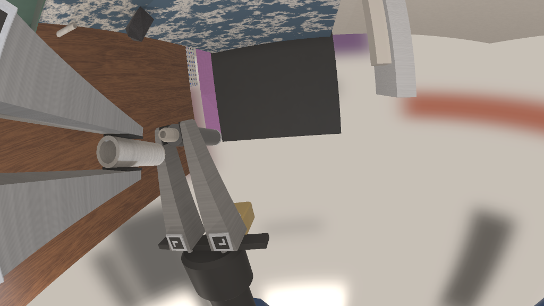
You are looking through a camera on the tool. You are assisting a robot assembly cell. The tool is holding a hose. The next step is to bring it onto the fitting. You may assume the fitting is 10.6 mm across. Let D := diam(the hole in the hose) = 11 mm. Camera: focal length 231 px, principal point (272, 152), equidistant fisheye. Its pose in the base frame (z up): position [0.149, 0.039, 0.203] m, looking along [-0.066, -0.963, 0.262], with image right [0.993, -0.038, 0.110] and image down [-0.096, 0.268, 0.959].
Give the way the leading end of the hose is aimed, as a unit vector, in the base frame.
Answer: [-0.11, -0.95, 0.28]
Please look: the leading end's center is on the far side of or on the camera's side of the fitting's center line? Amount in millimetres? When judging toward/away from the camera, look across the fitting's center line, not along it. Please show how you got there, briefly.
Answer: Leading end at (155, 154), fitting at (162, 134)
Gap along the axis ≈ 10.5 mm
Pushed straight on, it lands at (164, 153)
Its miss has a component of 1.3 px towards the camera
Scale that way ≈ 1.11 px/mm
Offset = 1.3 / 1.11 = 1.2 mm
Answer: 1.2 mm to the camera's side
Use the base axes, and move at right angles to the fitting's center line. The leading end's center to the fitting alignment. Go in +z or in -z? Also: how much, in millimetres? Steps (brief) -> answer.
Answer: Move down in the image ≈ -13.7 mm, along [-0.10, 0.23, 0.97]
Move away from the camera ≈ 1.2 mm, along [-0.99, -0.10, -0.08]
z: -13.7 × 0.97 + 1.2 × -0.08 = -13.4 mm
Answer: 13.4 mm -z
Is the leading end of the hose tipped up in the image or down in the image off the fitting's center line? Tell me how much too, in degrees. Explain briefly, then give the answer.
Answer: Leading end at (155, 154)
50 mm back along its center line: (112, 151)
If it were straight, that would be at (100, 158)
The difference has a component of 7.0 px up in the image
At about 2.05 px/mm, that's 7.0 / 2.05 = 3.4 mm
Its back end leans asin(3.4 / 50) = 4° that way, so its leading end points down in the image
Answer: 4° down
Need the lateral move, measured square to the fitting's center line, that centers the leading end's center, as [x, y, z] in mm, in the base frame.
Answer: [0.2, -3.2, -13.4]
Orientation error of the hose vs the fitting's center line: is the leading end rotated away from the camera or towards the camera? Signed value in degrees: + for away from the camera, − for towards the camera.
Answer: 10
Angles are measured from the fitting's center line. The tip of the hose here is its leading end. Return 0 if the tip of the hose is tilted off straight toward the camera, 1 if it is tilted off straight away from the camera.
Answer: 1
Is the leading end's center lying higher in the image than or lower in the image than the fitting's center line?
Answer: Lower
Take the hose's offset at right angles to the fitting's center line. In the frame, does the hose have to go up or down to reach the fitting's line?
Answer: It has to go up in the frame.
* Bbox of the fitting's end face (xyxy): [158, 128, 167, 140]
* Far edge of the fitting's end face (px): (158, 134)
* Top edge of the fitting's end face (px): (162, 128)
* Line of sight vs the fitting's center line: 35°
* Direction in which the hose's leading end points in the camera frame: [-0.04, 0.03, 1.00]
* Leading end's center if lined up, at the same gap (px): (154, 134)
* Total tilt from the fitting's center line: 11°
